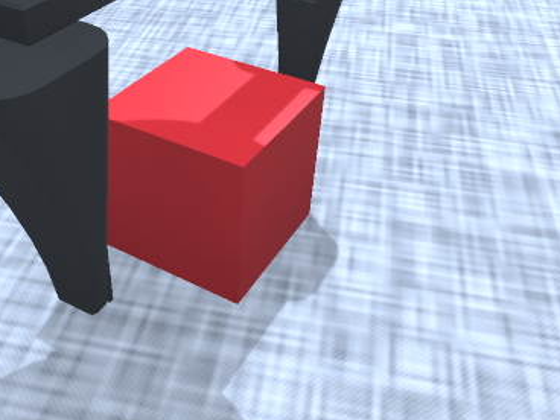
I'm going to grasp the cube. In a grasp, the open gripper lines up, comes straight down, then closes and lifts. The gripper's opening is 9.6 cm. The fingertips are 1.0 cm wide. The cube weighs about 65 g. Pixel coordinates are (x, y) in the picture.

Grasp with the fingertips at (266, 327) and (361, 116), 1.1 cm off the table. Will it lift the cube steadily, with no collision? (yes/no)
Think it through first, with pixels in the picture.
Way in: clear.
The fingers overlap it by 3.0 cm from their tips.
They only catch its edge, so the first finger pushes it aside.
Answer: no
